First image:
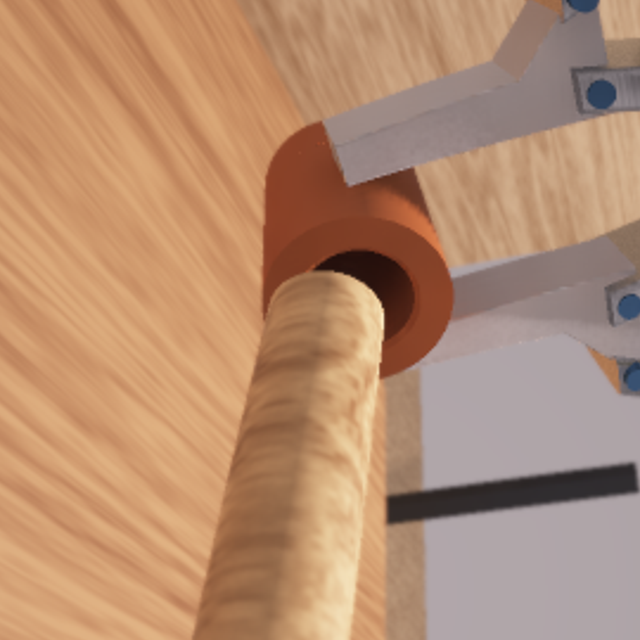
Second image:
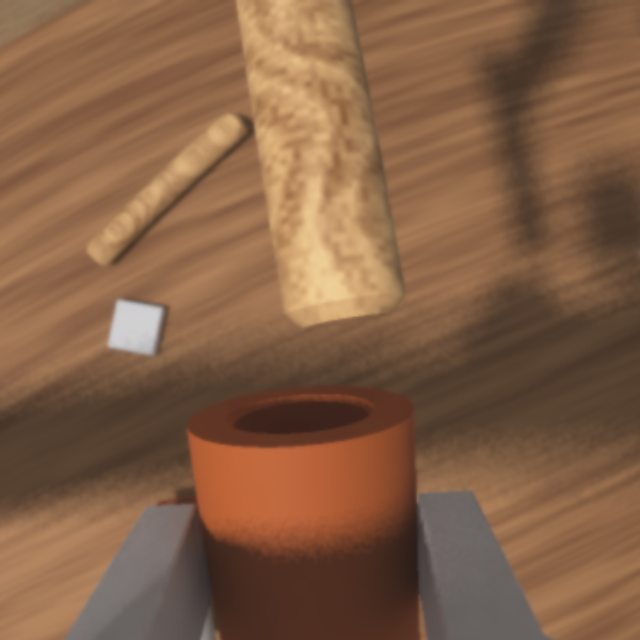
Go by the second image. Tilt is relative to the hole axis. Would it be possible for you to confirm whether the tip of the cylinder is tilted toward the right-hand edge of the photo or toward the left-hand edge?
It is tilted toward the right-hand edge.
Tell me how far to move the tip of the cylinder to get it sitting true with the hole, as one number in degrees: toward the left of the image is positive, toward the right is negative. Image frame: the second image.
5.7°
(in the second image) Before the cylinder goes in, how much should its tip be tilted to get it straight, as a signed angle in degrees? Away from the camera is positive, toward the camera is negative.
+11.3°
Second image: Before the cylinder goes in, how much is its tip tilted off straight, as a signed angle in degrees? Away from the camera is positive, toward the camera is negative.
-11.3°
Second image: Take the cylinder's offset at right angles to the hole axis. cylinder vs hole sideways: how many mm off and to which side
6.5 mm, right
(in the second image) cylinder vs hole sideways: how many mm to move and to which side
6.5 mm, left
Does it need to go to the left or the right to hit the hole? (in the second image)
left
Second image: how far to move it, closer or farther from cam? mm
closer, 2.9 mm
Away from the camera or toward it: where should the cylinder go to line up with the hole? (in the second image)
Toward it
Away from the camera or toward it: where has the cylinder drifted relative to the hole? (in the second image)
Away from it
